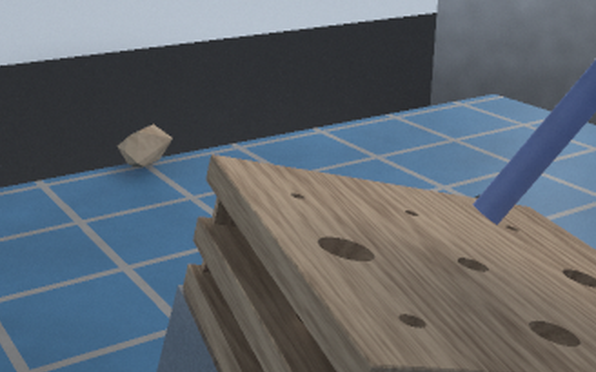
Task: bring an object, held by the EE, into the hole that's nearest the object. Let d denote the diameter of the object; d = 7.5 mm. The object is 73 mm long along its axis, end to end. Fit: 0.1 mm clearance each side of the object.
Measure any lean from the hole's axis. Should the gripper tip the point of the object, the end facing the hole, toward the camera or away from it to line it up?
Away from it
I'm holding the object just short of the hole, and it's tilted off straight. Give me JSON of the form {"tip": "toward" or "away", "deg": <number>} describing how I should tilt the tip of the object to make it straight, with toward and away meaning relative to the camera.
{"tip": "away", "deg": 7.3}
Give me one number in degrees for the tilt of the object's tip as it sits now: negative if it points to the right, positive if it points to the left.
+20.8°
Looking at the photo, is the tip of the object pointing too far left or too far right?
It's pointing too far left.
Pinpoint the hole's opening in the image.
(473, 264)
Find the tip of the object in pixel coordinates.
(485, 214)
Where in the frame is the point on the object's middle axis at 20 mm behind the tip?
(544, 145)
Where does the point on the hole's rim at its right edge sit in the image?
(488, 270)
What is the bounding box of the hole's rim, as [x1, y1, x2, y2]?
[457, 258, 488, 271]
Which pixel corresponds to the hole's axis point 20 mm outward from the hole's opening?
(502, 185)
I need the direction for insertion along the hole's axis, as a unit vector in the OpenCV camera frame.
[-0.25, 0.88, 0.41]
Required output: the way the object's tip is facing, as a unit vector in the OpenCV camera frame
[-0.60, 0.73, 0.33]
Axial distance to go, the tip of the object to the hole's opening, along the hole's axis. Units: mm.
12.5 mm
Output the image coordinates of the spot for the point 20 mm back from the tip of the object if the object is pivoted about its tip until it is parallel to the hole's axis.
(516, 130)
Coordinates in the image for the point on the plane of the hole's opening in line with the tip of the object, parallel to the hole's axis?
(467, 263)
